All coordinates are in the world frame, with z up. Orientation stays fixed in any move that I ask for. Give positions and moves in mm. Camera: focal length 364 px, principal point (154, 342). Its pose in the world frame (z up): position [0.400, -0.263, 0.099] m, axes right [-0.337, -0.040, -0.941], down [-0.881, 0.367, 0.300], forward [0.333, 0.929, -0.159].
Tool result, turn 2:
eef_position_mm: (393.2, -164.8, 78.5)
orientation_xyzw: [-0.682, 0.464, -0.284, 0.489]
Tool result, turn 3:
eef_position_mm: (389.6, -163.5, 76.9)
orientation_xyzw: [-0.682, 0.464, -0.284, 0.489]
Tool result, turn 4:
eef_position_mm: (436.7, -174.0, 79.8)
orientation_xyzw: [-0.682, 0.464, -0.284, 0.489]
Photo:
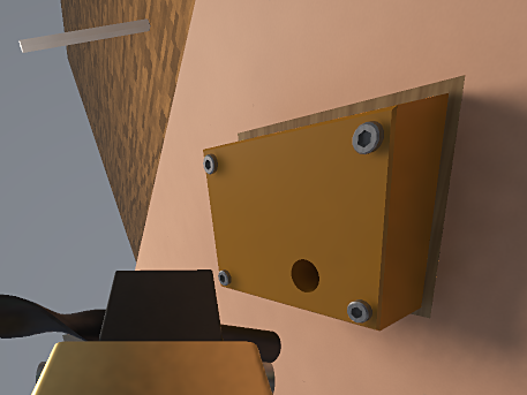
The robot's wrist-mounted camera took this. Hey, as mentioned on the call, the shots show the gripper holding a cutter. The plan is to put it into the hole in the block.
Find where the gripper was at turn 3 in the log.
(389.6, -163.5, 76.9)
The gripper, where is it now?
(436.7, -174.0, 79.8)
